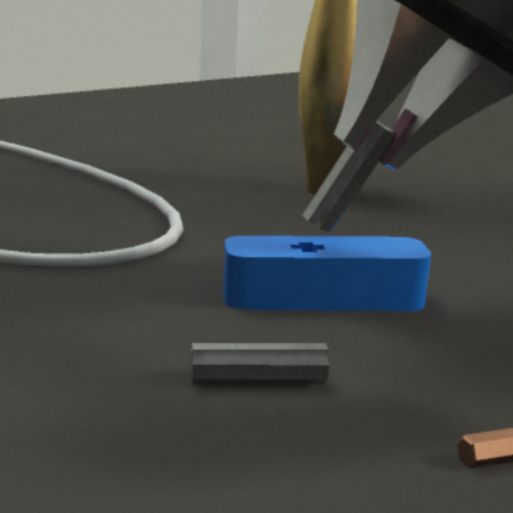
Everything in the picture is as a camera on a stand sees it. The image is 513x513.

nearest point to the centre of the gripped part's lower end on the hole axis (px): (309, 222)
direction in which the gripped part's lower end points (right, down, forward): [-0.48, 0.78, 0.40]
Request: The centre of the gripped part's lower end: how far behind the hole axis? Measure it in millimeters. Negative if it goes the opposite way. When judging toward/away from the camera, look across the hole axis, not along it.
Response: -1.6
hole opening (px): (307, 247)
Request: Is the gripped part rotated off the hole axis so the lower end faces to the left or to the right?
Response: left
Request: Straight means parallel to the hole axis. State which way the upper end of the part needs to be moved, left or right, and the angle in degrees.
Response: Left, 28.7 degrees
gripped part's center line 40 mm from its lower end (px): (378, 130)
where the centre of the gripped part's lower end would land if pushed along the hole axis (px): (315, 248)
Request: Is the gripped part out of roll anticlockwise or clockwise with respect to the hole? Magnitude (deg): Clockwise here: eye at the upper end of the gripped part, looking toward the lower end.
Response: anticlockwise, 20.2°
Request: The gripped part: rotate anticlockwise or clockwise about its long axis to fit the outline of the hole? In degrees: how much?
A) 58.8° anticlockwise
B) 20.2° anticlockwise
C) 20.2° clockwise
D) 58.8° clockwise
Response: C
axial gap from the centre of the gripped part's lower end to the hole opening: 9.9 mm
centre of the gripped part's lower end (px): (317, 223)
